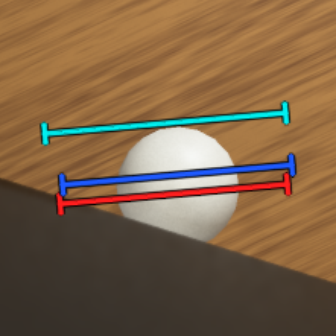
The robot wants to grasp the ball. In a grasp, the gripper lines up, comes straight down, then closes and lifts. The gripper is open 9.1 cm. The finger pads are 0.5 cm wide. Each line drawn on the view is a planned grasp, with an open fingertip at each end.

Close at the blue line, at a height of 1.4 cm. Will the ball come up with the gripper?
Yes
